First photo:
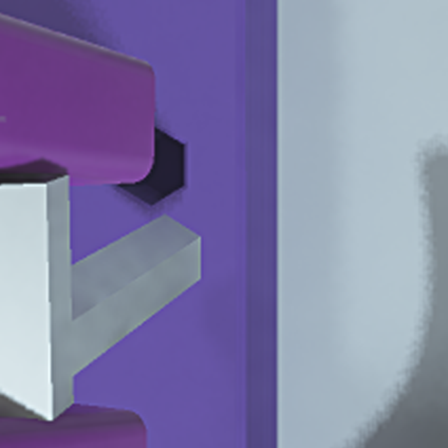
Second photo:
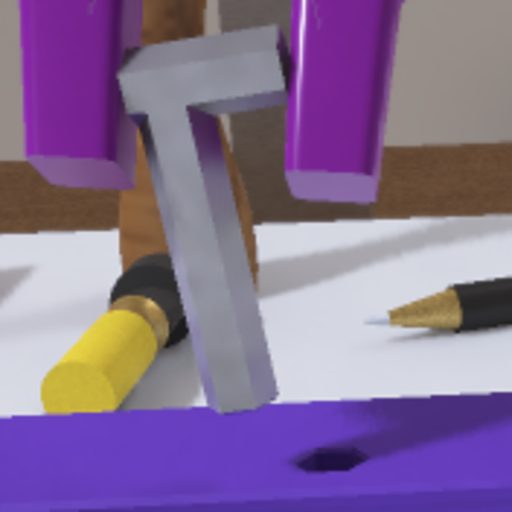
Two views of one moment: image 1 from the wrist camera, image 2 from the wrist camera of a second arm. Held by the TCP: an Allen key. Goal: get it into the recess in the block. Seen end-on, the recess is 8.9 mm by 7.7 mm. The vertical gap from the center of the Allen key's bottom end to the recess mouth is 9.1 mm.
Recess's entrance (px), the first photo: (149, 165)
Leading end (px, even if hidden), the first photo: (166, 254)
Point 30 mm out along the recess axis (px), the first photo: (40, 167)
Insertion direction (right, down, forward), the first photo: [0.41, -0.10, 0.91]
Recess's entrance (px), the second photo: (330, 459)
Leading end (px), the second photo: (244, 404)
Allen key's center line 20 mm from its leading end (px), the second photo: (205, 239)
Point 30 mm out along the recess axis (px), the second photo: (309, 216)
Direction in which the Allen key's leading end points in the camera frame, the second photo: [0.15, 0.92, 0.37]
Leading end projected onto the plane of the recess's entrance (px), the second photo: (251, 476)
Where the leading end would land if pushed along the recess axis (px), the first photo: (192, 249)
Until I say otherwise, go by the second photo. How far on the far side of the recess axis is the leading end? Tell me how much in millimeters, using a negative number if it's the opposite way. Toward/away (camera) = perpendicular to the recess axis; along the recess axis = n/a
-3.7
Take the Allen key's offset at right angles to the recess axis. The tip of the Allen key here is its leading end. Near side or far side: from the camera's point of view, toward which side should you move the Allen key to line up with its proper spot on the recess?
Far side
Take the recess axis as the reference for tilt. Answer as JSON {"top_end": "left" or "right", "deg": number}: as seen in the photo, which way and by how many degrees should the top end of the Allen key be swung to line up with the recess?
{"top_end": "right", "deg": 7}
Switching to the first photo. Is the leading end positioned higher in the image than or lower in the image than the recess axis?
Lower
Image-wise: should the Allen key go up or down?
Up
